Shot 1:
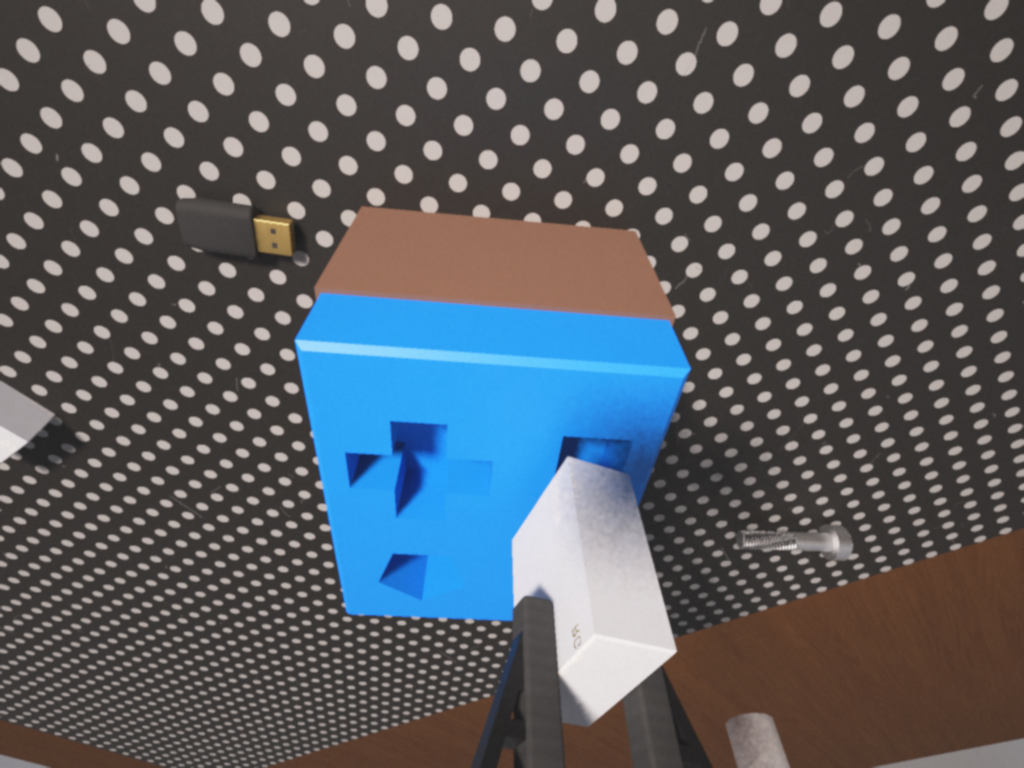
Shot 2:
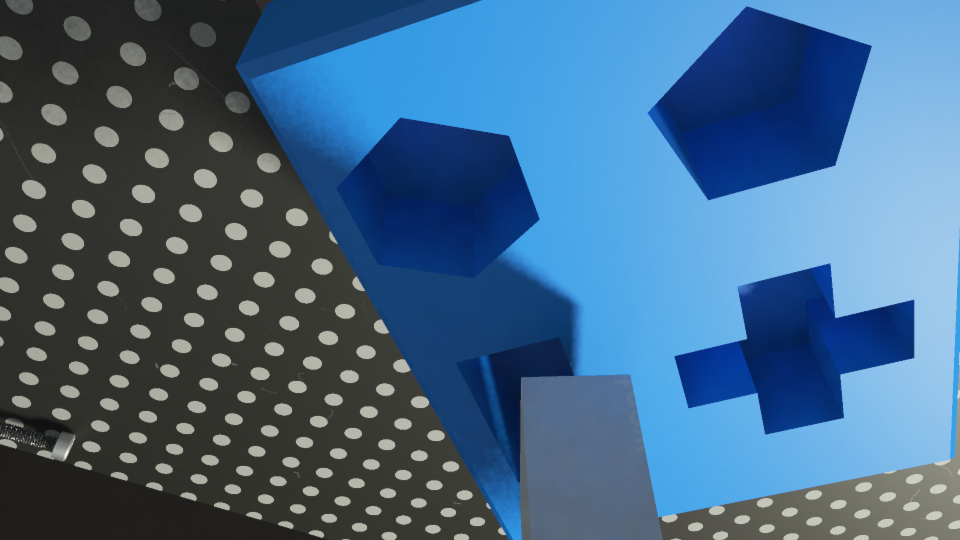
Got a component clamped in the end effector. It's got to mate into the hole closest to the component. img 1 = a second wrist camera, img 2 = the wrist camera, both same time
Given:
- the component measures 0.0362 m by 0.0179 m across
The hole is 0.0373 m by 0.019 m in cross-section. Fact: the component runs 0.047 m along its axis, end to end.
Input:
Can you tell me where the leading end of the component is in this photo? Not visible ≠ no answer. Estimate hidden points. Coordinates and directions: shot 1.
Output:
[567, 507]
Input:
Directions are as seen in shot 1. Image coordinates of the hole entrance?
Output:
[585, 484]
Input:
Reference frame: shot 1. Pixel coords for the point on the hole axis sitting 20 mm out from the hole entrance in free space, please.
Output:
[594, 544]
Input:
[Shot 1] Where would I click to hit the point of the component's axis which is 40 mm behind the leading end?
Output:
[586, 652]
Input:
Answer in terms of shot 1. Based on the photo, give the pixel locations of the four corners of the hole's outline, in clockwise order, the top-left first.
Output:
[563, 436], [633, 440], [604, 526], [544, 522]
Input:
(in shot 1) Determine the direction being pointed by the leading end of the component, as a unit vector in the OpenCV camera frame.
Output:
[-0.02, -0.60, 0.80]
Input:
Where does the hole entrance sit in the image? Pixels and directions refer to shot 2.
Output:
[536, 416]
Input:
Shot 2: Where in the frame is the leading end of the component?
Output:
[570, 441]
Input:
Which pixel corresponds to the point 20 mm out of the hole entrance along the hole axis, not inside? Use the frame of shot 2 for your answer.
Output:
[544, 508]
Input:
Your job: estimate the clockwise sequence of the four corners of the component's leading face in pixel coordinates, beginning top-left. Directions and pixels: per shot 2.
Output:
[523, 377], [626, 374], [609, 495], [522, 497]
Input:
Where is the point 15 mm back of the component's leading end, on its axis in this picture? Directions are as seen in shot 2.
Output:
[578, 515]
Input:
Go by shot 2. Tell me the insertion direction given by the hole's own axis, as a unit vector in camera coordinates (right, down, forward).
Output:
[-0.01, -0.64, 0.77]
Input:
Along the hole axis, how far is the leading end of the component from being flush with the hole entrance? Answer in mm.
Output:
8 mm
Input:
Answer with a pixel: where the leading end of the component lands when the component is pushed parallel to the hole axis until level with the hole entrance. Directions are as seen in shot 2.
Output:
[566, 406]
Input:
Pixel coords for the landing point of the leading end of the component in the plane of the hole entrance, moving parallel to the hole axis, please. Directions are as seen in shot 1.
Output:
[564, 485]
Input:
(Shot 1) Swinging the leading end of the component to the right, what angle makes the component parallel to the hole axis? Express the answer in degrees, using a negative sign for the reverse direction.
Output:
1.1
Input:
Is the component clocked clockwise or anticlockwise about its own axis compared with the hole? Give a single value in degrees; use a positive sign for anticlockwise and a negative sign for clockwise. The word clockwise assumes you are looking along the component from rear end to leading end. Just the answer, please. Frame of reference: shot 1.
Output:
-17.4
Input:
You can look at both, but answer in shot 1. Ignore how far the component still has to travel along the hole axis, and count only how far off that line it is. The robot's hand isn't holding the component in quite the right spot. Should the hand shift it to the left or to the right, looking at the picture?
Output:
It should shift it to the right.
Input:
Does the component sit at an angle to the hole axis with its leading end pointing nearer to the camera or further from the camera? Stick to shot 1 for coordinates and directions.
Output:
further
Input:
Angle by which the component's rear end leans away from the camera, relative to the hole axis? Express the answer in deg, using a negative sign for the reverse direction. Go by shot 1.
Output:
-1.7
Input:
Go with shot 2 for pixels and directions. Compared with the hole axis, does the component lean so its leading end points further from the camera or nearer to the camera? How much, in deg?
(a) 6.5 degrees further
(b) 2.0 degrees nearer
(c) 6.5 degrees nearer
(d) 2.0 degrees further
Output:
b
